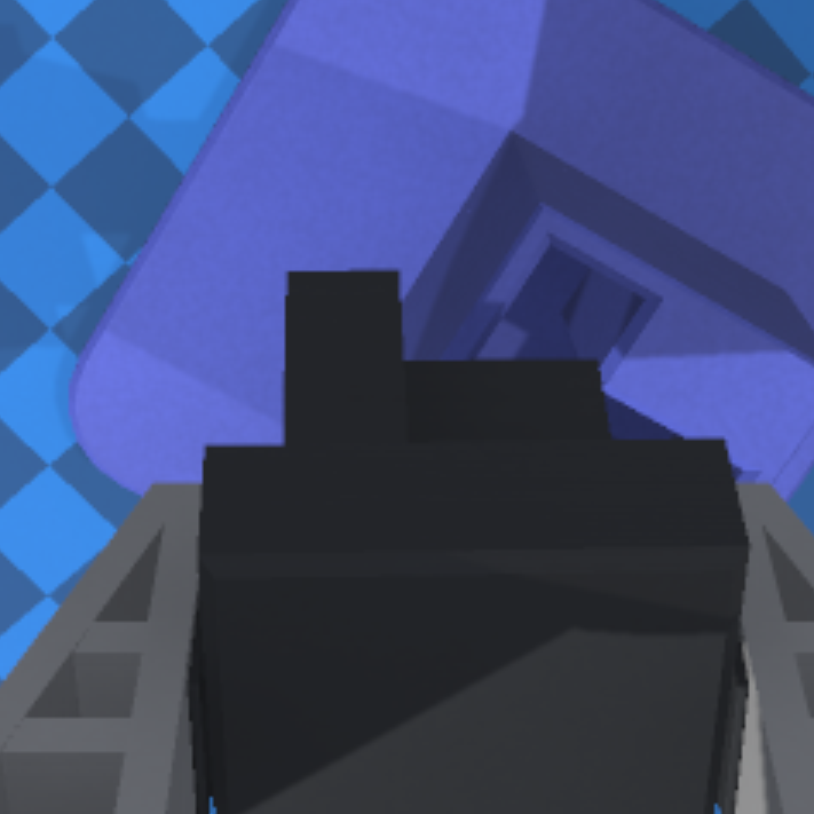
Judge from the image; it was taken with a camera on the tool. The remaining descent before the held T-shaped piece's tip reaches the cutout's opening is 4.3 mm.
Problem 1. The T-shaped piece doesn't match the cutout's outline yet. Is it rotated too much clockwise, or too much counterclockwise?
It's rotated too much counterclockwise.
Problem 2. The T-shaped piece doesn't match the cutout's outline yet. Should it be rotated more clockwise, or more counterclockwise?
It should be rotated more clockwise.
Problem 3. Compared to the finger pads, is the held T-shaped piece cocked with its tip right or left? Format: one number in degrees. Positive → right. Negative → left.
-2
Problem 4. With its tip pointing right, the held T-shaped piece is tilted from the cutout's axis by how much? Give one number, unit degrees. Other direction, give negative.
6
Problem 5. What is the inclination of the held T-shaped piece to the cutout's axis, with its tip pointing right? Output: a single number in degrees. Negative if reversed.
6
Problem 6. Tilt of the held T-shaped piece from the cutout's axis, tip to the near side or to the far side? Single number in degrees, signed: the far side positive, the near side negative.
-15
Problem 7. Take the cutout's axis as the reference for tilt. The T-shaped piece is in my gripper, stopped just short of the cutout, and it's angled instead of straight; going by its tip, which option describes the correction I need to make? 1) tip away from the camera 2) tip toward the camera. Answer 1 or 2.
1
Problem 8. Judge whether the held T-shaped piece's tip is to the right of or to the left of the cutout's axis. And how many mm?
Left, 10.2 mm
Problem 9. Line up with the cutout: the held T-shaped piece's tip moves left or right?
Right
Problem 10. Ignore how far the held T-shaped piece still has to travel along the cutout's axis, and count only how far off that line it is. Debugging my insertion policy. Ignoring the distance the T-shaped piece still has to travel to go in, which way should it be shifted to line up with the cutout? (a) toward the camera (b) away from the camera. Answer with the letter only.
b
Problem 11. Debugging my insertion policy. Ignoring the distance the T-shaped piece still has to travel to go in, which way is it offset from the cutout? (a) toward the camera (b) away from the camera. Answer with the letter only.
a
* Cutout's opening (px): (597, 443)
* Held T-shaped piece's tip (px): (442, 386)
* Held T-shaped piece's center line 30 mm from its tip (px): (462, 662)
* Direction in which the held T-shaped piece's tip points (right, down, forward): [-0.03, -0.60, 0.80]
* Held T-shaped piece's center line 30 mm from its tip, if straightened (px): (478, 553)
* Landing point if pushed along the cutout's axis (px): (438, 366)
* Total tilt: 16°
